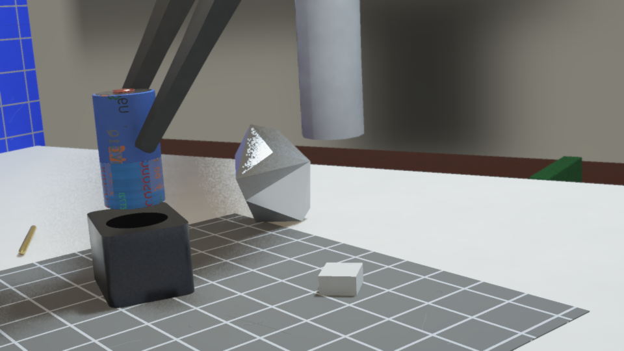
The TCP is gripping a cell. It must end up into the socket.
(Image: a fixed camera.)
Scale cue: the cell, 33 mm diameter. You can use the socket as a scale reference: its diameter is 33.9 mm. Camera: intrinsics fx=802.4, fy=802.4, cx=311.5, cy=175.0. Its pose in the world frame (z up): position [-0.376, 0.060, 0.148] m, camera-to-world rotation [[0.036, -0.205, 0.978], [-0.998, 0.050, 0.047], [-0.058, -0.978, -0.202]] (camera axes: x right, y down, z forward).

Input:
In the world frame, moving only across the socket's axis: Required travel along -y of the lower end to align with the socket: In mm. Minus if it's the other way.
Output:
0.0

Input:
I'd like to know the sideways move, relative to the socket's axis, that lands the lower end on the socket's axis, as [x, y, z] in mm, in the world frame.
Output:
[0.1, 0.0, 0.0]

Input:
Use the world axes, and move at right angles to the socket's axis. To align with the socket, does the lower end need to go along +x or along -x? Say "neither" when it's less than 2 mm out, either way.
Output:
neither

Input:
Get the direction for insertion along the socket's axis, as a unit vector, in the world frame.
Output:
[0.00, 0.00, -1.00]

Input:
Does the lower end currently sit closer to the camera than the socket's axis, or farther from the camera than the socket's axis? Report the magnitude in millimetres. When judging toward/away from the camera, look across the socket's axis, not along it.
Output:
Can't tell exactly from this view: probably between 2.0 mm closer and 8.0 mm farther. I'd look again from closer, or from another side.

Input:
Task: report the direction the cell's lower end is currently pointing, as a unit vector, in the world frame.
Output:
[0.00, 0.00, -1.00]
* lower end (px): [135, 202]
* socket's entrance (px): [137, 220]
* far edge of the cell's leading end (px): [134, 196]
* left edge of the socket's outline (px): [105, 223]
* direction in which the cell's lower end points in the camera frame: [0.06, 0.98, 0.20]
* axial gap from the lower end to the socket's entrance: 10.1 mm
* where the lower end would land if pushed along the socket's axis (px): [137, 220]
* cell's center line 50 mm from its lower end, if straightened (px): [125, 112]
